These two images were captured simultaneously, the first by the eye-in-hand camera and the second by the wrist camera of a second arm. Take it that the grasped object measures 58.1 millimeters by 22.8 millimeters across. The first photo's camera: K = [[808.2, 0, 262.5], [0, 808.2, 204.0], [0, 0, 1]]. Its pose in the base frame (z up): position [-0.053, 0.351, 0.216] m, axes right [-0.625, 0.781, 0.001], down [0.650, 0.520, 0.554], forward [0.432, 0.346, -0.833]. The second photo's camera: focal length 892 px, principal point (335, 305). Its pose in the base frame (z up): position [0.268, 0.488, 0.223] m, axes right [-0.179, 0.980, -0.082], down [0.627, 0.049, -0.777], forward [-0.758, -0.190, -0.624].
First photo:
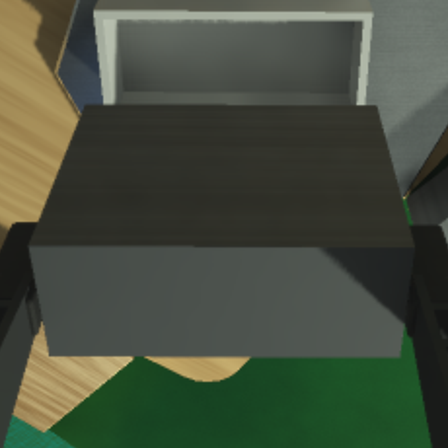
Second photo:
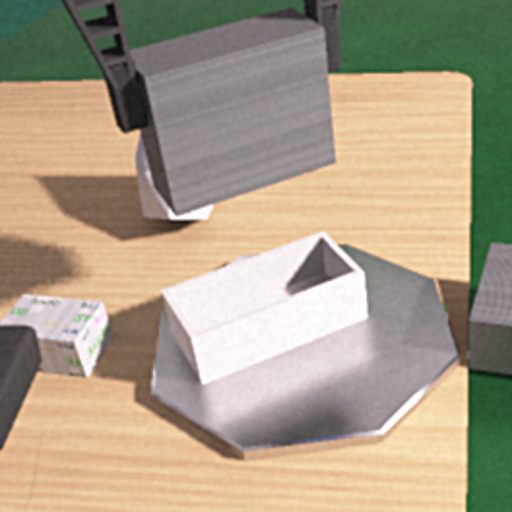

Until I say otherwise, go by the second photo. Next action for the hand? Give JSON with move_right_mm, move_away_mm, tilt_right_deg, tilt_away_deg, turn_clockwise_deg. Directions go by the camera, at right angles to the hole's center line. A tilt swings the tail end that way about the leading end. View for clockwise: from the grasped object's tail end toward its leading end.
{"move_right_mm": -0.3, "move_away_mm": -1.9, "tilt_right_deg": 0, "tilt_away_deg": 0, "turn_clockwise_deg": 0}

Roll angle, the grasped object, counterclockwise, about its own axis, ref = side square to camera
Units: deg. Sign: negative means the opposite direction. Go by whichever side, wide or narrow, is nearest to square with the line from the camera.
19
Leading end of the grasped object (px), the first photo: (232, 154)
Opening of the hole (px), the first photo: (233, 73)
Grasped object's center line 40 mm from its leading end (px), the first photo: (225, 275)
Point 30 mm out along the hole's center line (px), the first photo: (230, 129)
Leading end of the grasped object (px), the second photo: (245, 175)
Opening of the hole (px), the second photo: (262, 281)
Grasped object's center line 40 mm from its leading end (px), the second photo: (226, 63)
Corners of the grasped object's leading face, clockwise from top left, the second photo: (153, 187), (306, 137), (336, 163), (176, 217)
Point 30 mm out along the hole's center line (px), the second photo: (250, 212)
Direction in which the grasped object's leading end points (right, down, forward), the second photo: [0.08, 0.78, 0.62]
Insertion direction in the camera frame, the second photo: [0.08, 0.78, 0.62]
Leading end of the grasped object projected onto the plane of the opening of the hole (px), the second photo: (262, 278)
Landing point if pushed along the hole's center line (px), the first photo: (237, 66)
